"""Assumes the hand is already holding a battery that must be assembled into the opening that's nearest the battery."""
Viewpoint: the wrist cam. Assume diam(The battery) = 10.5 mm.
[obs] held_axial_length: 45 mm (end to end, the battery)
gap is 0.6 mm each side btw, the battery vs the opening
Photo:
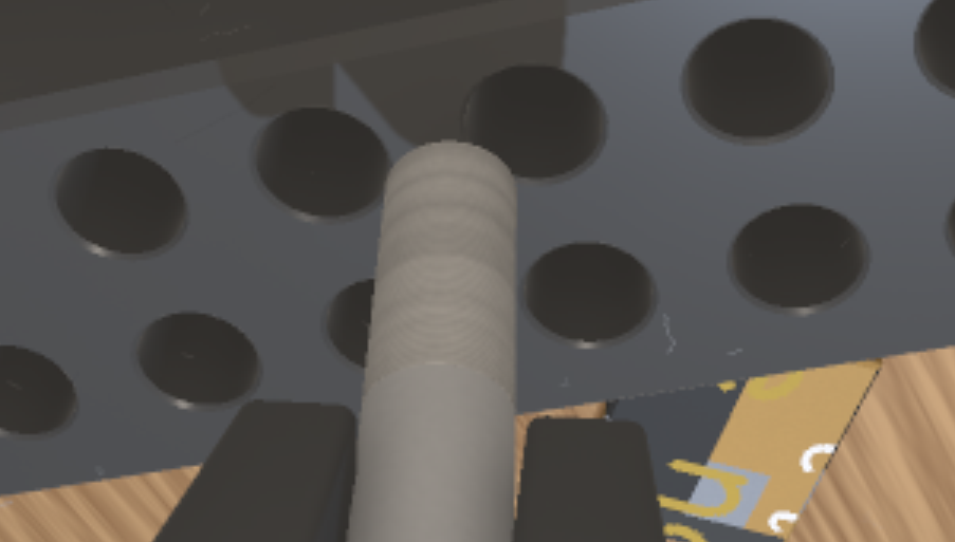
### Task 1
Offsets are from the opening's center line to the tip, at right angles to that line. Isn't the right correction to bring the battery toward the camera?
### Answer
Yes
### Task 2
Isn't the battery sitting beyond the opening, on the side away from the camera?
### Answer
Yes
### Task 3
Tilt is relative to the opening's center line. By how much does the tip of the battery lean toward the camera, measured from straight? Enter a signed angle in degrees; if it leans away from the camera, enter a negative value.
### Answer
3.6°
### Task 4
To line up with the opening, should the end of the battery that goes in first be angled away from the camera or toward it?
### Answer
away
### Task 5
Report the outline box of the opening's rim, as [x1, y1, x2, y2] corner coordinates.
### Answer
[465, 67, 602, 181]
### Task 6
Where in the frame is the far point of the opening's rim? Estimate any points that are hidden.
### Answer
[525, 181]
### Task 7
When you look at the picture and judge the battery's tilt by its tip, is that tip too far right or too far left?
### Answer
The tip is too far left.
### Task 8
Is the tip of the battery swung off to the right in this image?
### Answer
No.
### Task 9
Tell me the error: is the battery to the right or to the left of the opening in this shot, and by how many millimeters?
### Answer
To the left, 6 millimeters
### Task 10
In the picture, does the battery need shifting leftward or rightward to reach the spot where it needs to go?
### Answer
It needs shifting rightward.
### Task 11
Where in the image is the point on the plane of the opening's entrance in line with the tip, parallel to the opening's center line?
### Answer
[461, 125]
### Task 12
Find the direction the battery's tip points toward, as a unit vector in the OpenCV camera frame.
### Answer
[0.00, -0.58, 0.81]
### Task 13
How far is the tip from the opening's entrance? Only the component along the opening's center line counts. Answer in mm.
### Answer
9 mm
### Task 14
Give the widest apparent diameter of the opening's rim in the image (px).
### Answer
138 px
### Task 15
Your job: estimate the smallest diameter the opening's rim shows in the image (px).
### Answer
114 px
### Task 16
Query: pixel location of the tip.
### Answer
[451, 189]
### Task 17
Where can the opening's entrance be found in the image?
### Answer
[533, 125]
